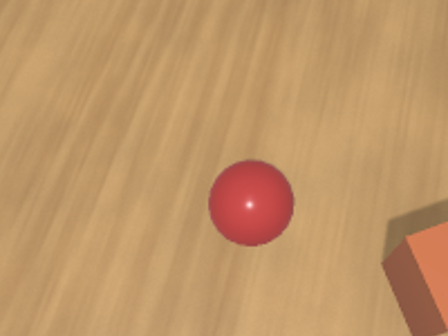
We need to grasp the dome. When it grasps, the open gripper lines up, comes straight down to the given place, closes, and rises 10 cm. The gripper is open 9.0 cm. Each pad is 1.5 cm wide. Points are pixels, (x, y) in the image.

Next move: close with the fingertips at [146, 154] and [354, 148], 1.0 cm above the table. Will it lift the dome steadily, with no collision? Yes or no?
No
